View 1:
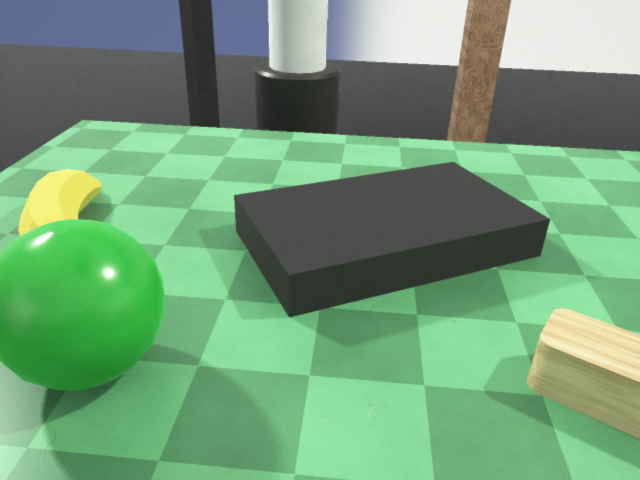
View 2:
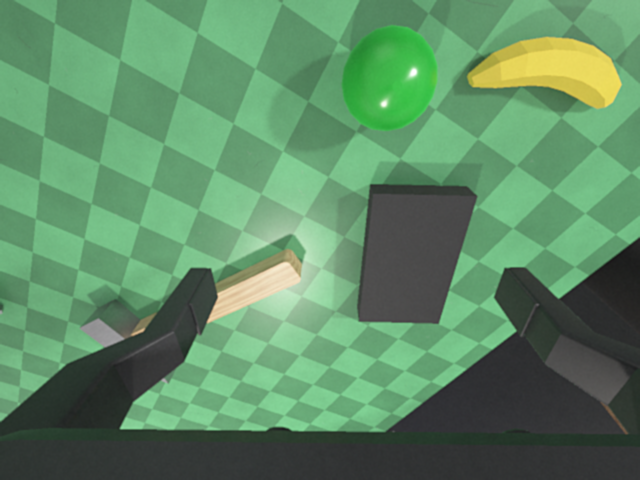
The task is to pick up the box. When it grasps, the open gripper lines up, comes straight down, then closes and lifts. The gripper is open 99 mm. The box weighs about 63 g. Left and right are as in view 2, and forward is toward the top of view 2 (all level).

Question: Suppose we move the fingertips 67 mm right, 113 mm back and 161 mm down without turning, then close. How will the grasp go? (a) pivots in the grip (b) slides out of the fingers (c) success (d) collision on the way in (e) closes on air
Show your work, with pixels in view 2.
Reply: Open fingertips: [353, 269] and [453, 269]
Their height above the table: 2 mm
Way in: clear.
The fingers overlap it by 20 mm from their tips.
Width at the pads: 81 mm
Once gripped, the pads press on it head-on.
Weight: about 63 g
Center of mass: [407, 260], 17 mm horizontally from the middle of where it's gripped
The pads can hold that.
Answer: c

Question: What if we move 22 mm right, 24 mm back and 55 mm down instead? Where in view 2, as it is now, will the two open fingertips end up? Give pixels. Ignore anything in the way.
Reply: [293, 254] and [476, 254]

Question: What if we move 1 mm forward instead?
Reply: [214, 280] and [499, 280]

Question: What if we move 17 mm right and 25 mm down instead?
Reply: [273, 246] and [510, 245]

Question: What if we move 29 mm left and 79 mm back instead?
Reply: [184, 408] and [388, 410]
